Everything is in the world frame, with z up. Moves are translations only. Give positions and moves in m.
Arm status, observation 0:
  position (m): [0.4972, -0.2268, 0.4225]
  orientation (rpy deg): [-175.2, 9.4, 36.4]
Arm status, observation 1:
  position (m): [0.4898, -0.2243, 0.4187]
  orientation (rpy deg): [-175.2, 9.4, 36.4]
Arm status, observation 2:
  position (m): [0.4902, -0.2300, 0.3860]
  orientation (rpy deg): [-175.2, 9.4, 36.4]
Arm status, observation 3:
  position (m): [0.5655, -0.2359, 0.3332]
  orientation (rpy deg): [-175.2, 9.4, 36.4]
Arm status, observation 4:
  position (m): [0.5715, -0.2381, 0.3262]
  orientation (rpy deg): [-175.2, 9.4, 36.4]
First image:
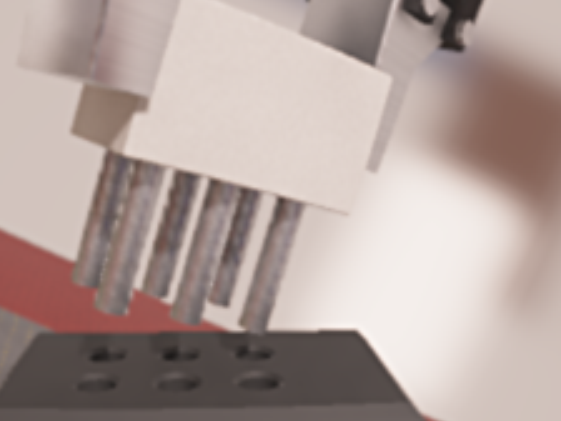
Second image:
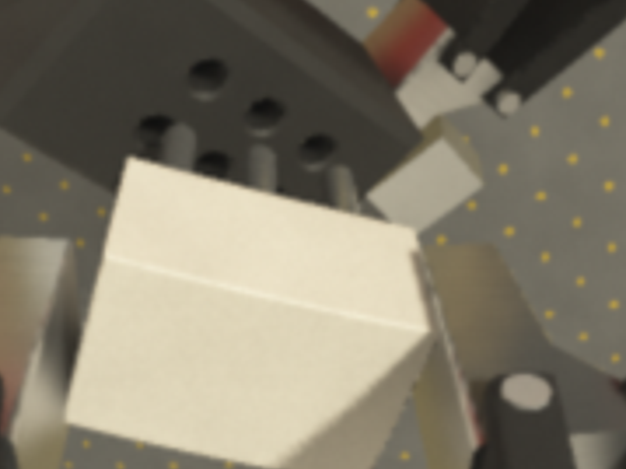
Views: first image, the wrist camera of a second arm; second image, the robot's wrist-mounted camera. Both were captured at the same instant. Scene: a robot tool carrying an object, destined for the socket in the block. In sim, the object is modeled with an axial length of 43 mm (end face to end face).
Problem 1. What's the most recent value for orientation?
[-175.2, 9.4, 36.4]
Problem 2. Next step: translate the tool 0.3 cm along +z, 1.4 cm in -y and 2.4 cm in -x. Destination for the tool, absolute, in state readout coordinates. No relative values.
[0.5475, -0.2521, 0.3292]
